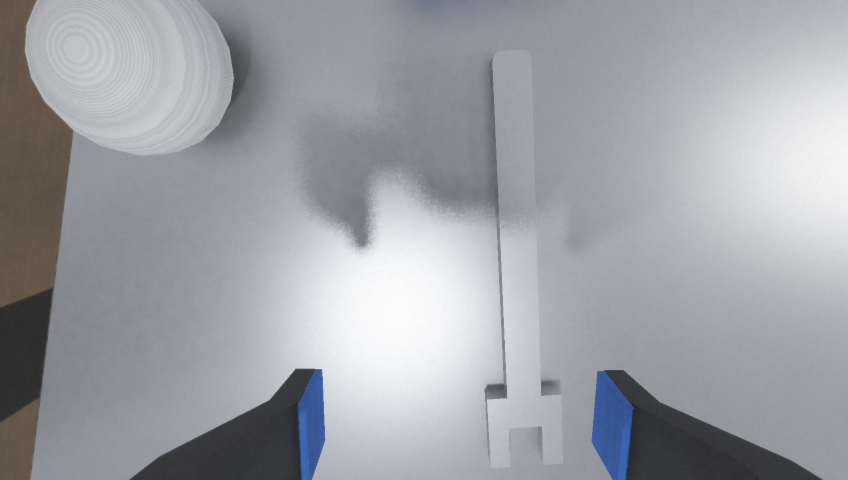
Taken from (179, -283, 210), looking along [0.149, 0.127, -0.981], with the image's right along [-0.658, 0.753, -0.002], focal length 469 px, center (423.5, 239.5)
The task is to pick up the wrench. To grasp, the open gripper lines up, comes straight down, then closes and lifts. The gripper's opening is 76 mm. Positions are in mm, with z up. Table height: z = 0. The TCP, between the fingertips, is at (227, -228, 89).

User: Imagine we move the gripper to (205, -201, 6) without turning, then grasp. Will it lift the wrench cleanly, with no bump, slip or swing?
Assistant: Yes

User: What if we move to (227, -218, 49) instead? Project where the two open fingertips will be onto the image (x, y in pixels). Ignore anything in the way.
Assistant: (368, 363) and (575, 364)

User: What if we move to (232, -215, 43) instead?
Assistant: (369, 368) and (567, 369)
